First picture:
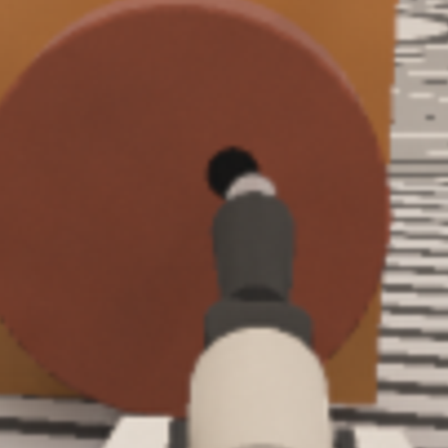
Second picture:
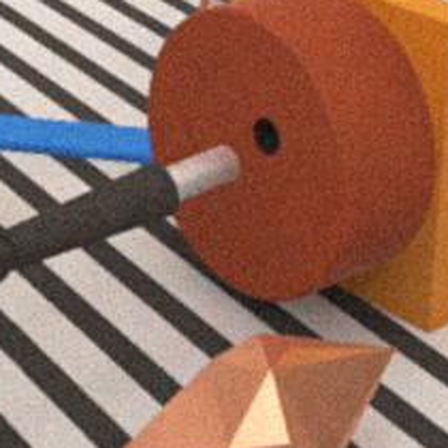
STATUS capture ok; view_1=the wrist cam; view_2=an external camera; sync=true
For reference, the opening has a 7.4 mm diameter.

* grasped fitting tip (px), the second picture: [228, 162]
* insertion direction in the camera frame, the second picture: [0.75, -0.20, 0.63]
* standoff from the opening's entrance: 11.8 mm
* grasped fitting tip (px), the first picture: [252, 199]
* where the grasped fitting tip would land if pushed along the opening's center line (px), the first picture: [251, 182]
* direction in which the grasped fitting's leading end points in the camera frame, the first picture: [0.00, -0.33, 0.94]
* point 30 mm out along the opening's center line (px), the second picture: [141, 178]
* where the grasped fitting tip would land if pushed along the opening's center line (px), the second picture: [275, 146]

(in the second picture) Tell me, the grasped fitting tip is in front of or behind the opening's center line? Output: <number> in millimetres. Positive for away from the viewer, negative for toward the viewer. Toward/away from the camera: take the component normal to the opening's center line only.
-1.6

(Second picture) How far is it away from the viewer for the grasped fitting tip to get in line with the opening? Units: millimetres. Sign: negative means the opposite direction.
1.6
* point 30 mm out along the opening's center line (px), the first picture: [232, 221]
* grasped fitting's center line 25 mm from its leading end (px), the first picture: [254, 252]
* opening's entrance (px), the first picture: [233, 174]
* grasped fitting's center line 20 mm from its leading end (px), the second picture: [142, 196]
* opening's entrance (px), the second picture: [266, 136]
